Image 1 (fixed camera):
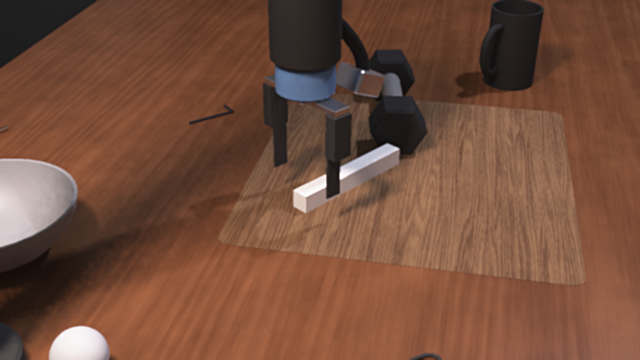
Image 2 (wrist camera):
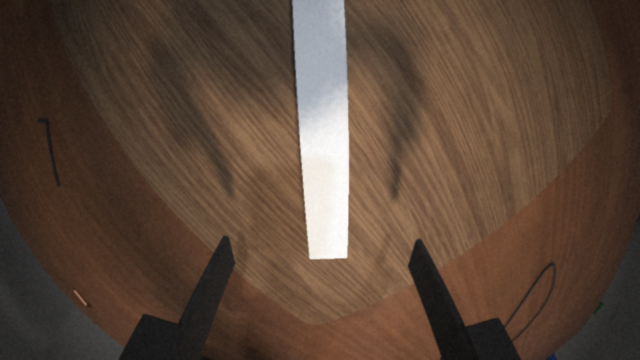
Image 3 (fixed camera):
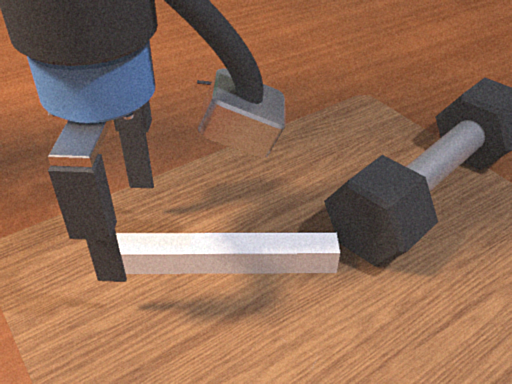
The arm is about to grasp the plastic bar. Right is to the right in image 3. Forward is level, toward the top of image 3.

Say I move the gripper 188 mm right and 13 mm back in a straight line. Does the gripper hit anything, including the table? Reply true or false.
true
